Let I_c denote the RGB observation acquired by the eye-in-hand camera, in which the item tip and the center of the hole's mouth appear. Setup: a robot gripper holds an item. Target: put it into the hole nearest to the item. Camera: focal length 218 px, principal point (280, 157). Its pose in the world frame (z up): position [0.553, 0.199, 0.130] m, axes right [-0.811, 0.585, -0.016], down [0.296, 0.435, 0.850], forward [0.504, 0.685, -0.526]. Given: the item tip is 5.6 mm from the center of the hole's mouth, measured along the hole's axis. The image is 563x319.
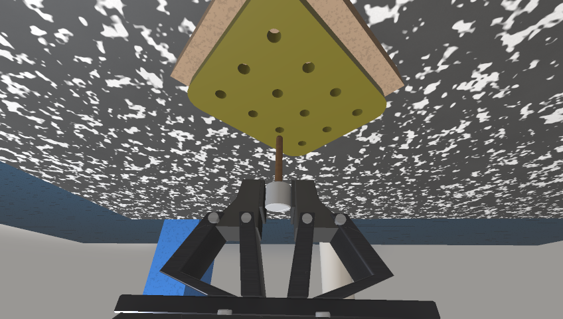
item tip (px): (279, 136)
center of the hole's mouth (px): (279, 129)
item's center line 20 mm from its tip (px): (279, 163)
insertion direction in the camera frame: [0.02, -0.85, 0.53]
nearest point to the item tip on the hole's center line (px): (279, 136)
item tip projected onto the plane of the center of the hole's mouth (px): (279, 129)

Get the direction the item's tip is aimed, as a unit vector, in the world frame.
[-0.01, -0.02, -1.00]

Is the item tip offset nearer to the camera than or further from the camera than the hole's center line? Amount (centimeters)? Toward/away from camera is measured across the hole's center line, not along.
nearer, 0.1 cm

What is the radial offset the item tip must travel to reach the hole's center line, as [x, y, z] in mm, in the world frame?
[0.4, 0.6, 0.0]

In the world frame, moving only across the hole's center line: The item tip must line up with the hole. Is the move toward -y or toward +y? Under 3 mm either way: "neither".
neither
